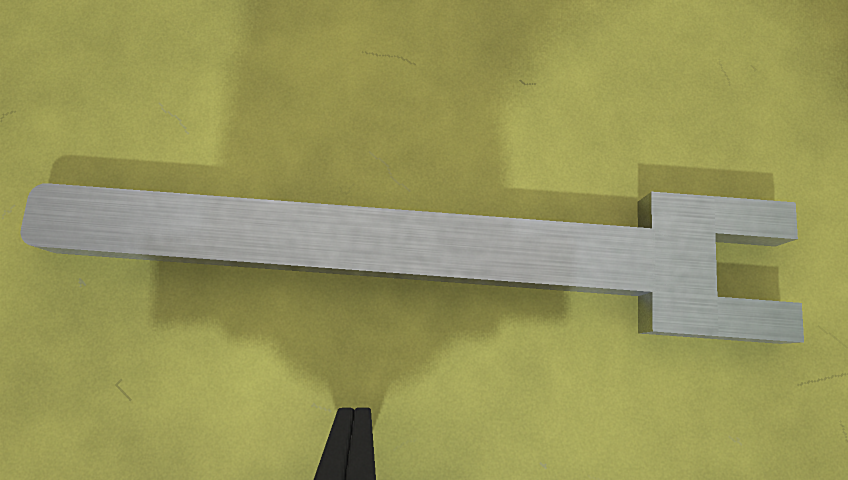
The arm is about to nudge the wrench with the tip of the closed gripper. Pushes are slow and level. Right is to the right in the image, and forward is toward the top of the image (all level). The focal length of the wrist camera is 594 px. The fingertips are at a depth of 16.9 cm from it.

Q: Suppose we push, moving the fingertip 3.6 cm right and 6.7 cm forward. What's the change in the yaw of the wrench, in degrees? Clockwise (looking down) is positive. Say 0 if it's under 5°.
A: 0
